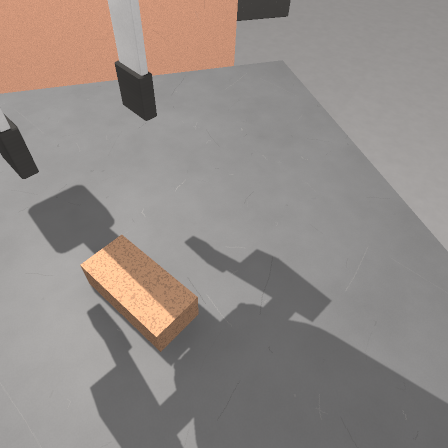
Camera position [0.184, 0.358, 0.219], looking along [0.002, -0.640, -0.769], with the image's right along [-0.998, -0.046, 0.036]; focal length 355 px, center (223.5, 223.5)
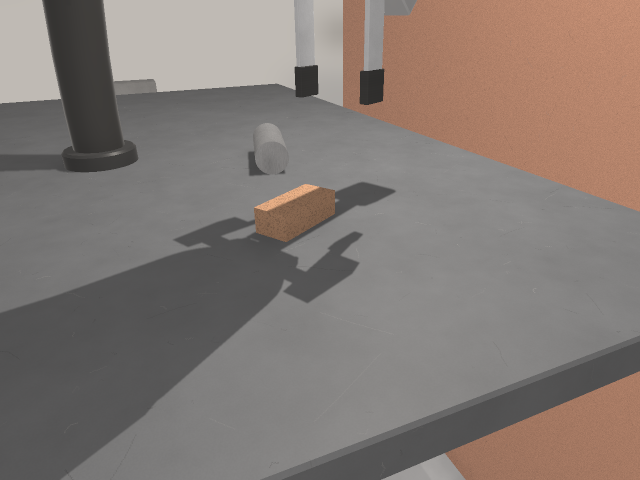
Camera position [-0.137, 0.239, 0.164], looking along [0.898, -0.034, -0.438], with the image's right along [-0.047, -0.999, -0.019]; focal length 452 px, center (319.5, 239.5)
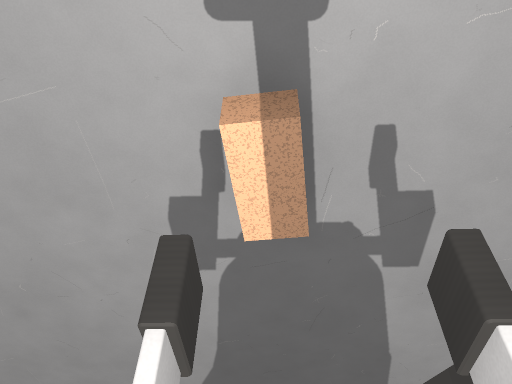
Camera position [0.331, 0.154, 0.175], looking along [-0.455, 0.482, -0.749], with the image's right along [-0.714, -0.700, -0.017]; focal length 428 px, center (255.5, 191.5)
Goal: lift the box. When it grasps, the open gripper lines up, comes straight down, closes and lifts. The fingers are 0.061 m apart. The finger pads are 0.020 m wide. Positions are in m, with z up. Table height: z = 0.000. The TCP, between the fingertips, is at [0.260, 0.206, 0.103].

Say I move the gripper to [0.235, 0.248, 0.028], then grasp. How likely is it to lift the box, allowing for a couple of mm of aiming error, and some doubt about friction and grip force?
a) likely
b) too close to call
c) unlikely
c

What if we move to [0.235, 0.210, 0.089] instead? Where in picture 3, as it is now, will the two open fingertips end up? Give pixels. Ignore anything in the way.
[257, 268] and [452, 264]

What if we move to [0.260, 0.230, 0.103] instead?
[146, 299] and [360, 296]
